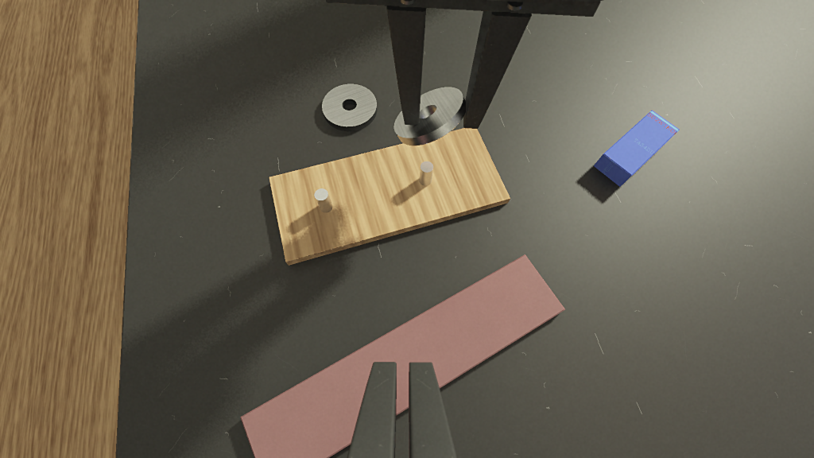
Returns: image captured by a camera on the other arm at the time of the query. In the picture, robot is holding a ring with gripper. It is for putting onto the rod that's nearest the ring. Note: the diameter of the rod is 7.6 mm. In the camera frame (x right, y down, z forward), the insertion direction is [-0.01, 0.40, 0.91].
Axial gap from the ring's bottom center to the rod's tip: 35.5 mm
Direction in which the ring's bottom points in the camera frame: [0.45, 0.60, 0.66]
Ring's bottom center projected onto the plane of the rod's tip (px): [427, 160]
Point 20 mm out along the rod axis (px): [429, 146]
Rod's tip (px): [426, 166]
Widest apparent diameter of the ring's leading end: 76 px
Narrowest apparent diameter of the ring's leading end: 38 px
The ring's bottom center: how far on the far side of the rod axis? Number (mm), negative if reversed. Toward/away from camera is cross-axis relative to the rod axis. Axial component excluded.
4.4
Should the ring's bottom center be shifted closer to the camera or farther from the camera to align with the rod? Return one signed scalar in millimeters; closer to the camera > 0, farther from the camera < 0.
4.4
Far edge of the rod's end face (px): [427, 161]
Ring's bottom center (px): [431, 120]
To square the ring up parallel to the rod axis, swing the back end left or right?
Right
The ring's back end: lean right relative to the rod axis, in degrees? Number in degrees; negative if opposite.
-29.4
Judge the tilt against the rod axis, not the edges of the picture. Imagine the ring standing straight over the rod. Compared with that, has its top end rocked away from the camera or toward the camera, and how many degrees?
Away from the camera, 15.2 degrees.
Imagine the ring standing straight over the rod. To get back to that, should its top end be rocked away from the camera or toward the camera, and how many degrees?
Toward the camera, 15.2 degrees.
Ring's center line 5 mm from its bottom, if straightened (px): [432, 113]
